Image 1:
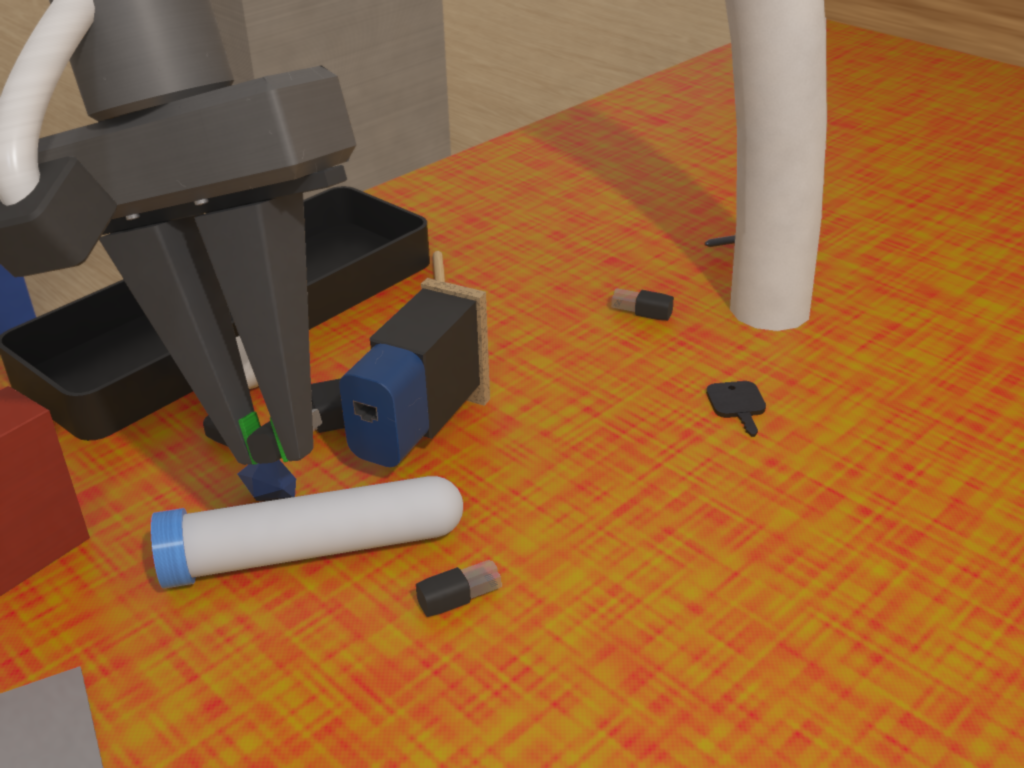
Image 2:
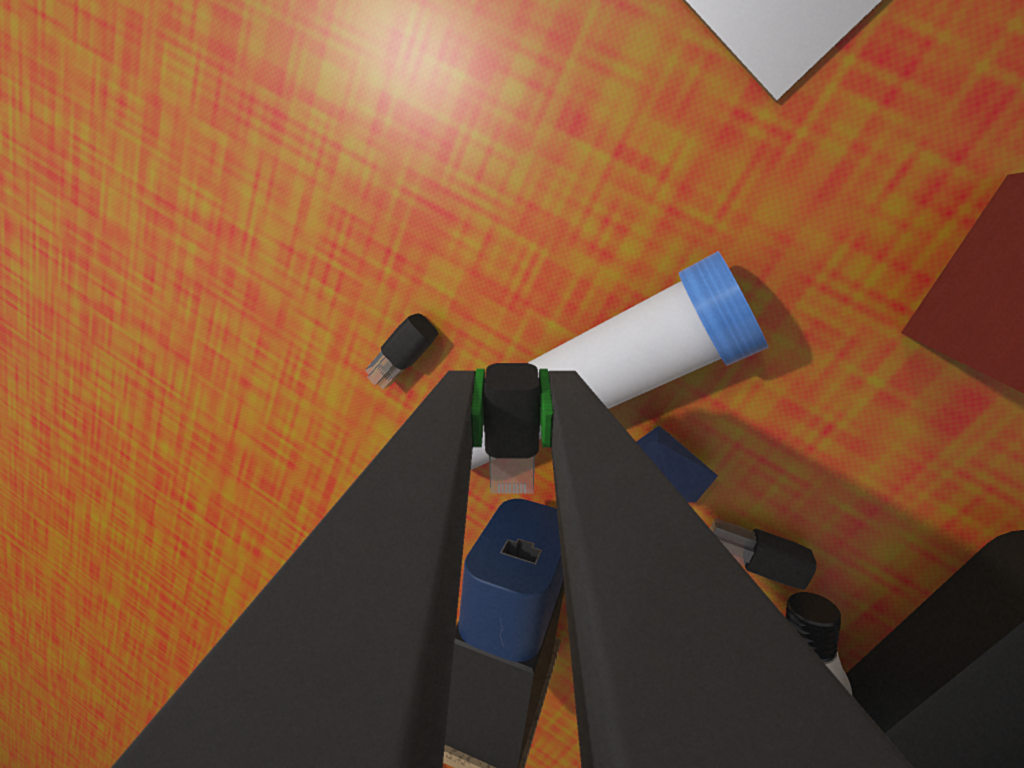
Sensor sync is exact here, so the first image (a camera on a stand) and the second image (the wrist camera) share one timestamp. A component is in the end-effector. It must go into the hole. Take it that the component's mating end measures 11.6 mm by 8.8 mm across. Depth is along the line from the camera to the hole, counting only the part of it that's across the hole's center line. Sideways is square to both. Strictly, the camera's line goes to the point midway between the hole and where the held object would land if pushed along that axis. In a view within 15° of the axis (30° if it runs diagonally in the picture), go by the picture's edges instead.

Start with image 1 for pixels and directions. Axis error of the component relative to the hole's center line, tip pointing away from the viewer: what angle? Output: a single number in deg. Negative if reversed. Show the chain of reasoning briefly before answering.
If it were straight, the component would be seen about 52° from end-on
It's seen about 41° from end-on
Its rear end leans 52 - 41 = 11° toward the viewer, so its tip points away from the viewer
So: 11
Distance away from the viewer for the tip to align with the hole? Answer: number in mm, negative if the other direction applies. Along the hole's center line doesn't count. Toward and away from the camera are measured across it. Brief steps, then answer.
Image 1: tip at [309, 416], hole at [365, 410]
Image 2: tip at [512, 485], hole at [521, 551]
Let g be the gap along the axis, d the offset away from image 1's camera, and s the offset downward in image 1
s ≈ -15.6 mm
In image 1 it looks 18.5 mm out along the axis: 0.76 g + 0.65 d + 0.01 s = 18.5
In image 2 it looks -5.0 mm across the axis (right is positive): 0.79 d - 0.61 s = -5.0
Solving: g = 40.3 mm, d = -18.4 mm
So: 18.4
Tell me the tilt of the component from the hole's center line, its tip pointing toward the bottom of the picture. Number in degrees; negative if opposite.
6
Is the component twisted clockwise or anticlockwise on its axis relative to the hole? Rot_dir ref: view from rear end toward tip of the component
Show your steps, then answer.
Across its tip, its midline runs from [306, 407] to [312, 426]
Matched to the hole, that would run from [309, 407] to [309, 426]
So it's rolled about 19° anticlockwise
So: anticlockwise
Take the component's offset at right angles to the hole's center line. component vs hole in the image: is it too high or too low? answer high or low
high
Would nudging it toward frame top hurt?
Yes
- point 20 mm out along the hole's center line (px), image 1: [342, 434]
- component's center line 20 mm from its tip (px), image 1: [282, 434]
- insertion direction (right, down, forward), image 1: [0.44, -0.53, 0.73]
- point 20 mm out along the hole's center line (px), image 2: [528, 502]
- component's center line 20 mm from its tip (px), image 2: [512, 426]
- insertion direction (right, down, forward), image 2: [-0.11, 0.93, 0.35]
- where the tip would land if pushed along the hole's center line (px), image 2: [497, 600]
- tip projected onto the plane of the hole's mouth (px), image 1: [360, 368]
